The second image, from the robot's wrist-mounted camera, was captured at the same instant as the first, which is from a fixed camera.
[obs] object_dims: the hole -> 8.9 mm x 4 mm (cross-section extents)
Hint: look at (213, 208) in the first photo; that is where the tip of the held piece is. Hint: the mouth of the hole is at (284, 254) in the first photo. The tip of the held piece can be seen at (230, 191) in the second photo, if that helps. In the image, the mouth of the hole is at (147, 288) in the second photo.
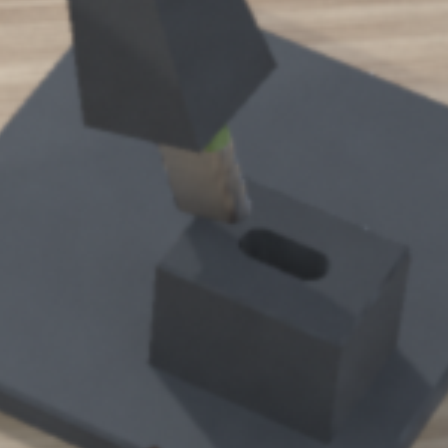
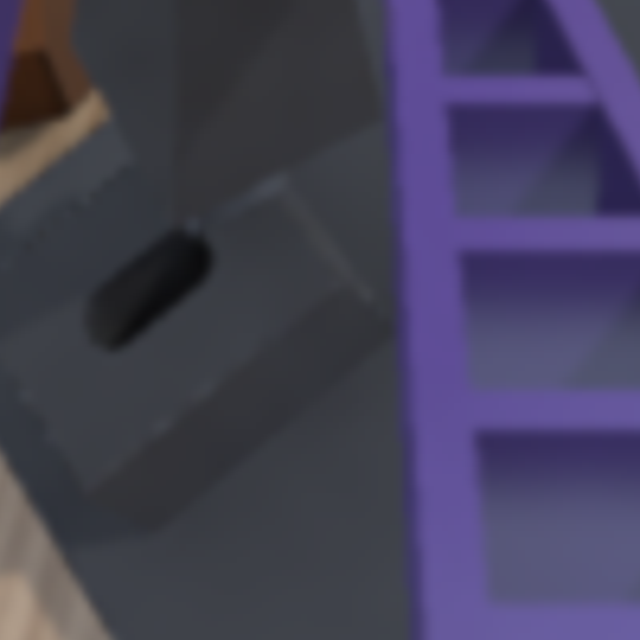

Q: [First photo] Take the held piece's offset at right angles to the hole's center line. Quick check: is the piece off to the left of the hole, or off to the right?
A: It's off to the left.

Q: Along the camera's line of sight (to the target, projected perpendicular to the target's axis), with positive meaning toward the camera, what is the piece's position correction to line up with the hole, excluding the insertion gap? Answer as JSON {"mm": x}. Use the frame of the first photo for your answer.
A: {"mm": 2.6}

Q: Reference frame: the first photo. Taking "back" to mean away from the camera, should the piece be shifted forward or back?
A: forward

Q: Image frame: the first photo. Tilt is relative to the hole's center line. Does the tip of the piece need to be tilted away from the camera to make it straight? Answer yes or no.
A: yes

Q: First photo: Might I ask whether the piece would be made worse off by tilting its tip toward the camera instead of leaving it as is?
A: Yes

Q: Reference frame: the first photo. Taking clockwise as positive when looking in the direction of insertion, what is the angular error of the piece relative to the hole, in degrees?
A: 5°

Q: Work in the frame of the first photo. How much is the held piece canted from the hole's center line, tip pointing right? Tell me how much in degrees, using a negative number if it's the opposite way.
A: 17

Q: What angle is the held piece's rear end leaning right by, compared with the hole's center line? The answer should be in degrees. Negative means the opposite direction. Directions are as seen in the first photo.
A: -17

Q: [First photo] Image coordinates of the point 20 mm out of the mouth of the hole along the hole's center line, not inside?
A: (302, 100)

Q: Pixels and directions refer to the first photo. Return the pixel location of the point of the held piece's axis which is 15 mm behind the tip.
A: (175, 80)

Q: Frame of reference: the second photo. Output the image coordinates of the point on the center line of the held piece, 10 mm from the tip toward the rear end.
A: (226, 109)

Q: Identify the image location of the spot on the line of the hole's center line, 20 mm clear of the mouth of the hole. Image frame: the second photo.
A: (33, 201)

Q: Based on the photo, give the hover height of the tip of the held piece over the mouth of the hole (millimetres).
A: 2.5

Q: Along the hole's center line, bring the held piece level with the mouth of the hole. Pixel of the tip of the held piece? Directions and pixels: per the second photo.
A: (242, 202)

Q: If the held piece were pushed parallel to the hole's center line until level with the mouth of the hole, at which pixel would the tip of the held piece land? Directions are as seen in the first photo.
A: (211, 226)
